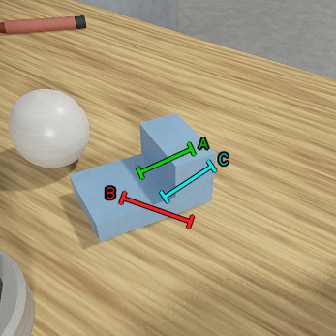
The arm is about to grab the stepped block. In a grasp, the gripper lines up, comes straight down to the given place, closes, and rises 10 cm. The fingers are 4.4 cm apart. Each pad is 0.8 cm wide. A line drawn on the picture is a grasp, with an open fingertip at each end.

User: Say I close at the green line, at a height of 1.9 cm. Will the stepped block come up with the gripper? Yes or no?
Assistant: Yes
